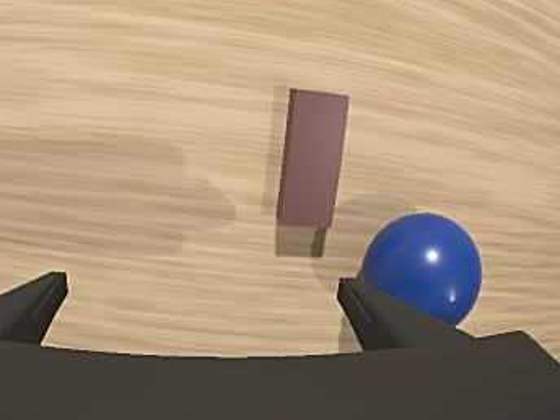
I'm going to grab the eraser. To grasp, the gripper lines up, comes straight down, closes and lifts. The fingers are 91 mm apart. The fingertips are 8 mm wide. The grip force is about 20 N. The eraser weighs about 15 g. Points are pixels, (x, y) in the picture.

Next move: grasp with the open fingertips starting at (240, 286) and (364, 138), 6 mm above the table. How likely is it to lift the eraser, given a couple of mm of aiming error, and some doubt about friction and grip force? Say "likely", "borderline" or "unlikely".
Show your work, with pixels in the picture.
Way in: clear.
The fingers overlap it by 7 mm from their tips.
They meet a corner or a slope.
That's too steep for friction to hold.
Answer: unlikely
